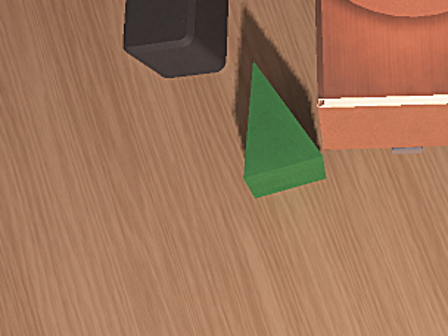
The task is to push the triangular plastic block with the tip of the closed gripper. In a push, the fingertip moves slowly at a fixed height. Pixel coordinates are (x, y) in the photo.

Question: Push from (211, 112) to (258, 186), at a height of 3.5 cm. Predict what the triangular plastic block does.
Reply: It slides, and turns counterclockwise by about 25° (seen from above).
